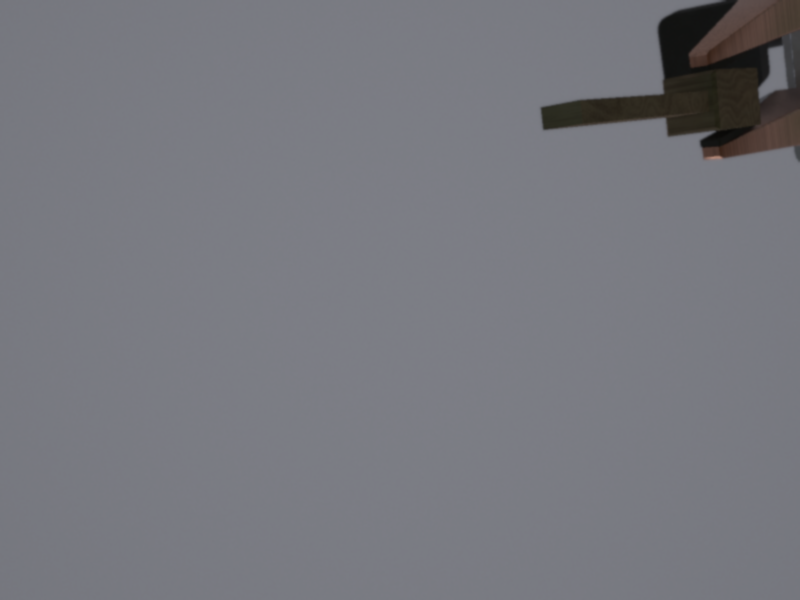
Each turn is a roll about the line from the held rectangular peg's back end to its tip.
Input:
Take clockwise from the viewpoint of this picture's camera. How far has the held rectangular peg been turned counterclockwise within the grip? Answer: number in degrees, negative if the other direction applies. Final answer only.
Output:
2.6
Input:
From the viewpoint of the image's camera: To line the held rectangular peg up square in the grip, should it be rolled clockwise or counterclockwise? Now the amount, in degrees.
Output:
clockwise, 2.6 deg
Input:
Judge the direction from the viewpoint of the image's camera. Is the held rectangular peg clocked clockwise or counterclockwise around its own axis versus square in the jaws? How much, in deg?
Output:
counterclockwise, 2.6 deg
